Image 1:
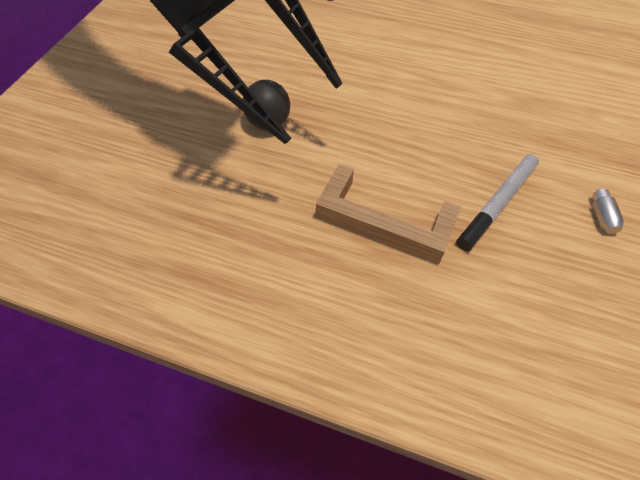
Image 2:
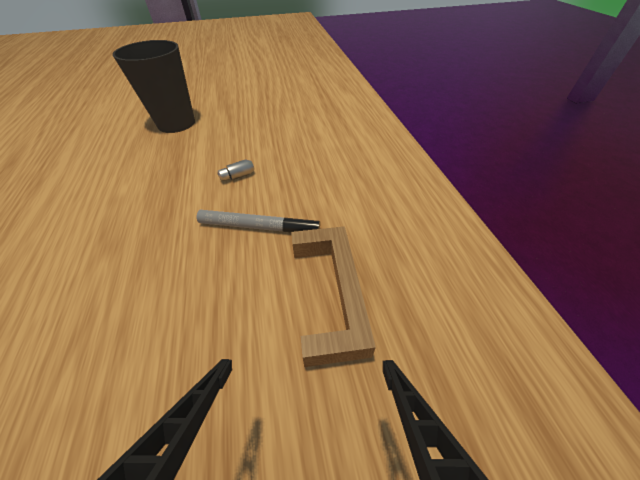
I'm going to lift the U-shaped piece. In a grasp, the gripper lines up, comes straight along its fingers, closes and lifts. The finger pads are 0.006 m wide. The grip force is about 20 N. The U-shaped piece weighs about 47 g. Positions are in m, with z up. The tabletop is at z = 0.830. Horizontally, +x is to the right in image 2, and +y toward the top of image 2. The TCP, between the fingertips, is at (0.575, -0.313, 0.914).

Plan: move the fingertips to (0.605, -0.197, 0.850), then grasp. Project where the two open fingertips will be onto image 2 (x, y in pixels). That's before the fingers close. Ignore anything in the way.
(303, 260) and (387, 260)

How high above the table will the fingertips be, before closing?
0.020 m

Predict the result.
It's held firmly, and lifts cleanly.

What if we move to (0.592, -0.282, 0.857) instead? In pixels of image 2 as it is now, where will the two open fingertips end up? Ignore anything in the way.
(282, 346) and (388, 346)

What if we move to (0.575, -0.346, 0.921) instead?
(214, 436) and (394, 438)

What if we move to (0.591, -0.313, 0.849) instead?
(278, 394) and (392, 395)

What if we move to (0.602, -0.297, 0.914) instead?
(285, 335) and (427, 336)

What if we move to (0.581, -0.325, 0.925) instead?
(234, 383) and (402, 384)

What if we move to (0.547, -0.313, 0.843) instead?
(217, 396) and (328, 397)

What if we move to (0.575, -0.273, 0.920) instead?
(242, 293) and (374, 293)

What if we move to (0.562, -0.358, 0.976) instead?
(98, 460) and (392, 464)
